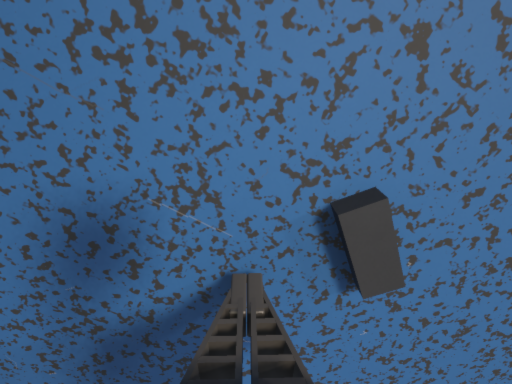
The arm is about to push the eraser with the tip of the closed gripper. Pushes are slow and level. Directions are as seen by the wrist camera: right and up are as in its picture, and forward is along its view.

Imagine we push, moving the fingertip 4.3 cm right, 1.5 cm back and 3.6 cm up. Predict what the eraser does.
It slides, and turns clockwise by about 25° (seen from above).

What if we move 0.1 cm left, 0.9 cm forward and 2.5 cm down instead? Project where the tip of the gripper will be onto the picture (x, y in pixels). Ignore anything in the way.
[244, 328]

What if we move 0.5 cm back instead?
[246, 289]
